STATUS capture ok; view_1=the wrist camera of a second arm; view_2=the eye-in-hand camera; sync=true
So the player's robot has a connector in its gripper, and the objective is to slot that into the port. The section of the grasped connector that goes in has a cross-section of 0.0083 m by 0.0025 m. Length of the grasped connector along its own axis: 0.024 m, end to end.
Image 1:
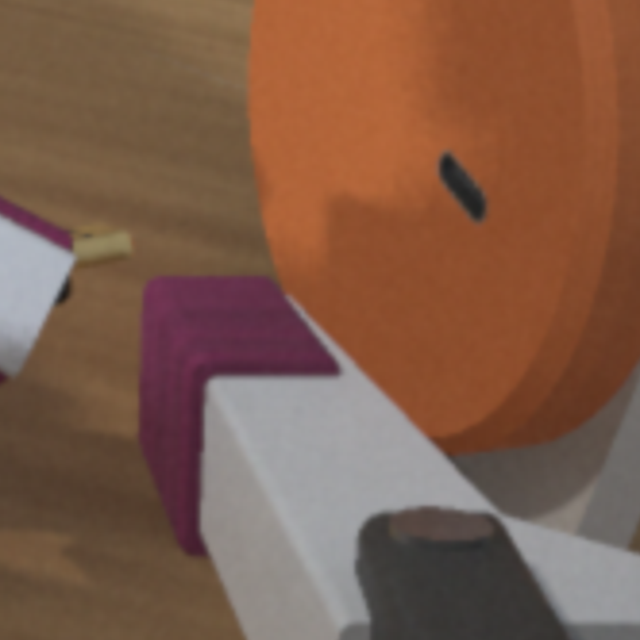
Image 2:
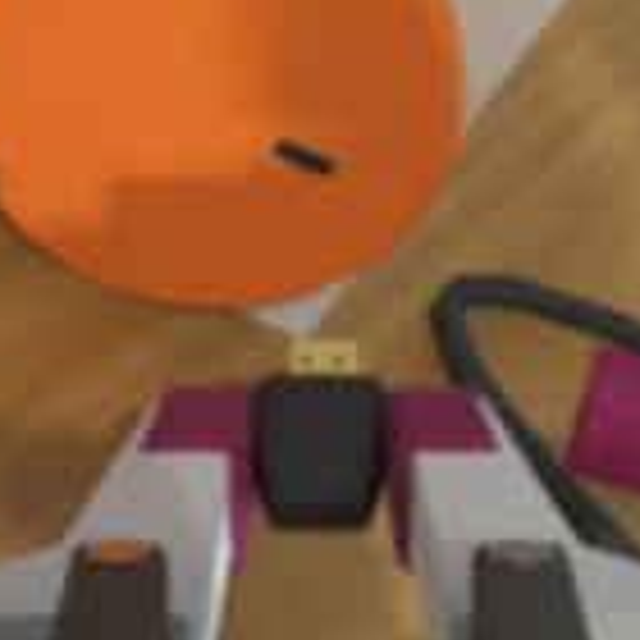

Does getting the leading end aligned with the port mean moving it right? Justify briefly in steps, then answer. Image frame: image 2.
Leading end at (320, 345), port at (305, 158)
Gap along the axis ≈ 34.9 mm
Pushed straight in, it lands at (320, 170)
Its miss has a component of 15.2 px right
Scale that way ≈ 7.48 px/mm
Offset = 15.2 / 7.48 = 2.0 mm
Answer: no
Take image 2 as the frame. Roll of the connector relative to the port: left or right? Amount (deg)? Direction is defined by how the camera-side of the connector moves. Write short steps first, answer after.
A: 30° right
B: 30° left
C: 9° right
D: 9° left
Across its leading end, its midline runs from (285, 345) to (355, 345)
Matched to the port, that would run from (289, 333) to (350, 356)
So it's rolled about 30° left
Answer: B
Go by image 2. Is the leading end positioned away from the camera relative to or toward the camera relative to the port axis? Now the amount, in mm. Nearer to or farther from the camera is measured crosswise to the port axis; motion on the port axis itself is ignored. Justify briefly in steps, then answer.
Image 2: leading end at (320, 345), port at (305, 158)
Image 1: leading end at (116, 240), port at (462, 187)
Let g be the gap along the axis, d the offset away from image 2's camera, and s the offset to the right in image 2
s ≈ 2.0 mm
In image 2 it looks 21.3 mm out along the axis: 0.56 g + 0.83 d - 0.01 s = 21.3
In image 1 it looks 29.2 mm out along the axis: 0.86 g + 0.07 d - 0.5 s = 29.2
Solving: g = 34.9 mm, d = 2.1 mm
Answer: away, 2.1 mm
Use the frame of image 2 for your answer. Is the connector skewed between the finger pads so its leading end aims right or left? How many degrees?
0°
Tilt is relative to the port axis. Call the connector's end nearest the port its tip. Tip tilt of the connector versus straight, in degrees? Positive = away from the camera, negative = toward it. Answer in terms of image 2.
-6°
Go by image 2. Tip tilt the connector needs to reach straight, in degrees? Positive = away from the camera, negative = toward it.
+6°
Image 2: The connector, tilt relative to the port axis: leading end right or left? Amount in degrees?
0°
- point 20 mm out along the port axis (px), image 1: (263, 203)
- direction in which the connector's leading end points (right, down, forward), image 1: [0.95, -0.20, 0.23]
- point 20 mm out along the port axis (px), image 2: (303, 252)
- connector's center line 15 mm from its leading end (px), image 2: (319, 448)
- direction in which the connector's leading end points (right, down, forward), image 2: [0.00, -0.78, 0.63]
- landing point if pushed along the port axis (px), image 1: (474, 209)
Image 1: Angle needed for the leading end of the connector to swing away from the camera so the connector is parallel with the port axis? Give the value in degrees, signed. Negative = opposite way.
1
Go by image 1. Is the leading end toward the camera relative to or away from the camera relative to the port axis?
toward
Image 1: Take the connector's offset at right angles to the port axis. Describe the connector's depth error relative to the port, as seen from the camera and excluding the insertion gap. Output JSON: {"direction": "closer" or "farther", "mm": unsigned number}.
{"direction": "closer", "mm": 1.7}
